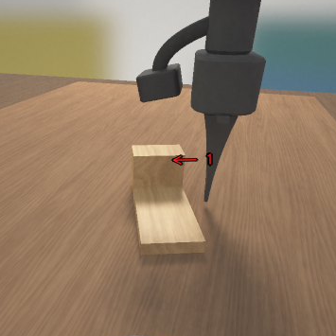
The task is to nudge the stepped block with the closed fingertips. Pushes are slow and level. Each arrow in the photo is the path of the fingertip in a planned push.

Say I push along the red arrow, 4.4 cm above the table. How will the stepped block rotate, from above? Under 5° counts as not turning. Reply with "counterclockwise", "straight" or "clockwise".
counterclockwise
